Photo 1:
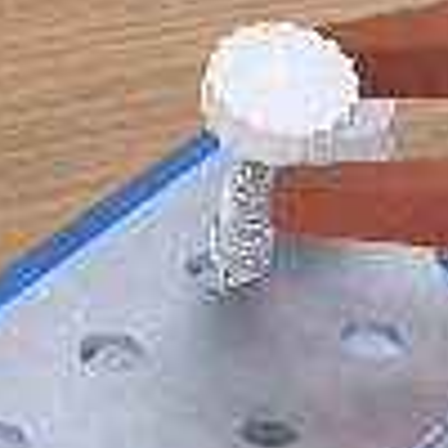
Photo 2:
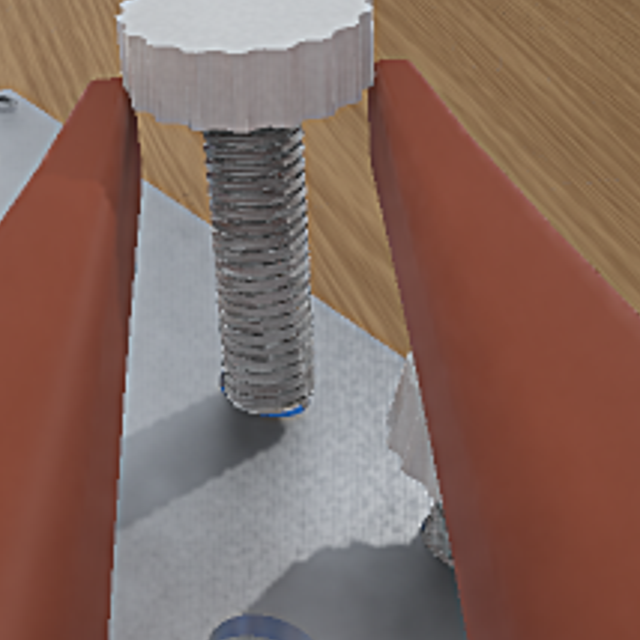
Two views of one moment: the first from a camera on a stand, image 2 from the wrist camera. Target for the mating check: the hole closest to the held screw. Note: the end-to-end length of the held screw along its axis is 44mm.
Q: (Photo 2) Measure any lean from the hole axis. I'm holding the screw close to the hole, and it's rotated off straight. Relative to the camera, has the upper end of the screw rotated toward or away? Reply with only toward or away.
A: toward

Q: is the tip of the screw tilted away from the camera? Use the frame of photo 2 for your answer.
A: yes

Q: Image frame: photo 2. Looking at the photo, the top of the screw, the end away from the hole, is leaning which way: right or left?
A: left

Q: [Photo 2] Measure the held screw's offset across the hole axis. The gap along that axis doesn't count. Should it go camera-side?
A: No.

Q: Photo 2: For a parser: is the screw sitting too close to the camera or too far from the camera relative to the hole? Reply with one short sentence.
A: It is too close to the camera.
